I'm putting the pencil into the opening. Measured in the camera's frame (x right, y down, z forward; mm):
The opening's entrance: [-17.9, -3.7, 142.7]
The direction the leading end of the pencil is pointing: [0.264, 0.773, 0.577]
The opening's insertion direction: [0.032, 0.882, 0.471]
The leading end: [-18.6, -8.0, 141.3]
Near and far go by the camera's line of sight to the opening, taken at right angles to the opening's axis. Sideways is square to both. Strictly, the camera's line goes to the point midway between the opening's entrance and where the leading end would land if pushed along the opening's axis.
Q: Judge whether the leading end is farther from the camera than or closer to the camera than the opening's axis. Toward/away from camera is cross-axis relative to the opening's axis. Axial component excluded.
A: farther
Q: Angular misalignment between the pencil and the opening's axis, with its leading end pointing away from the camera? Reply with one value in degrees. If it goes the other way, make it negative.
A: 6
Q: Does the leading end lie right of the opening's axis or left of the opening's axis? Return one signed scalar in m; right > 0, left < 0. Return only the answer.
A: -0.0004
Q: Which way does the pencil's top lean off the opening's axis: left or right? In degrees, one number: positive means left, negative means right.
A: 15
